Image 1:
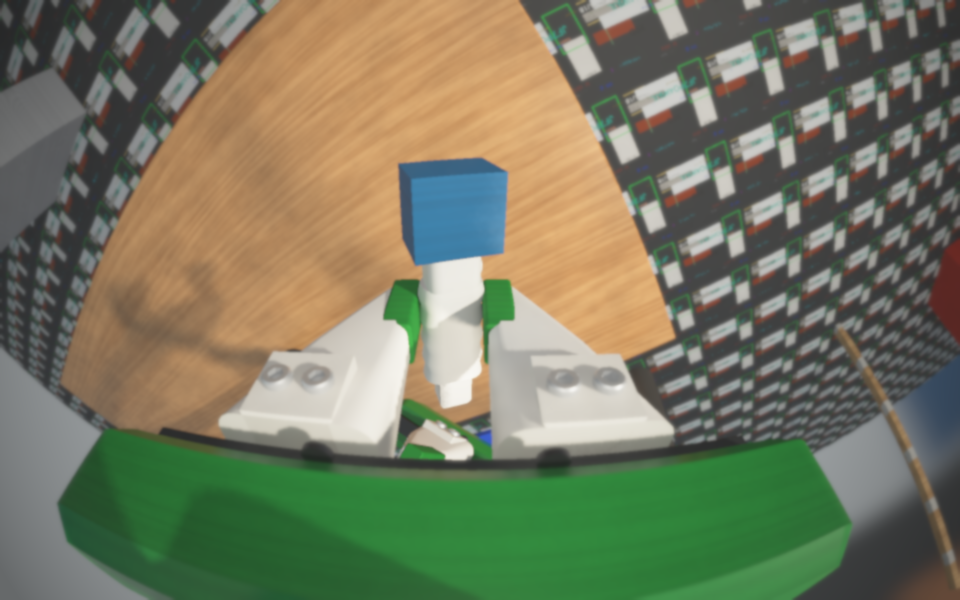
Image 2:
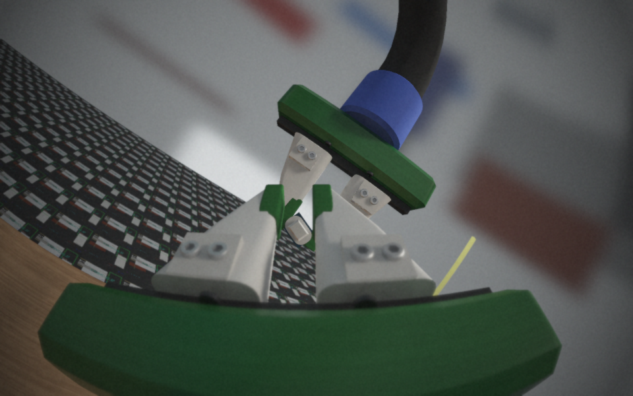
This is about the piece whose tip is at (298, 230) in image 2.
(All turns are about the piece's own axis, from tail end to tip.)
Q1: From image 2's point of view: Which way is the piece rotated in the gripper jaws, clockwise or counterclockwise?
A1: clockwise
